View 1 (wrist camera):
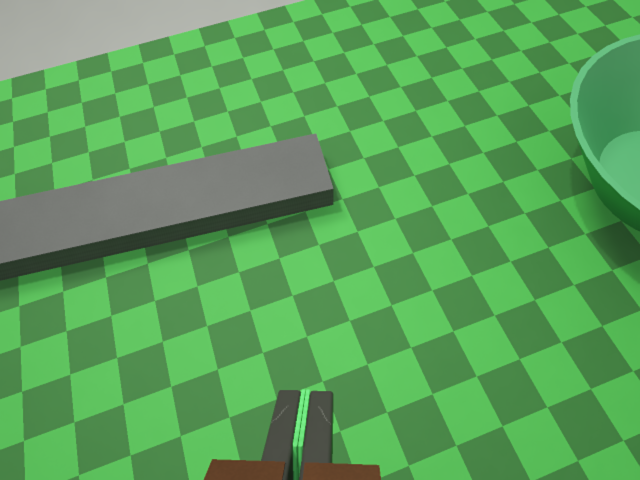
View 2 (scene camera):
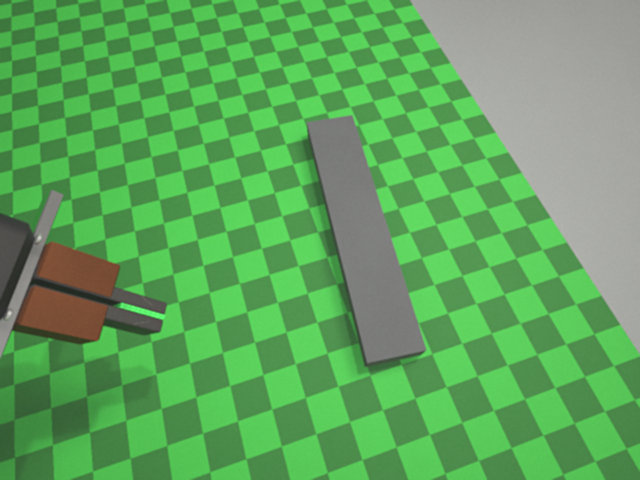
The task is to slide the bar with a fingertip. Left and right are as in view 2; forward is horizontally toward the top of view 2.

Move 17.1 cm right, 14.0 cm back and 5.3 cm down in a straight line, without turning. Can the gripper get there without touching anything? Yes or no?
No
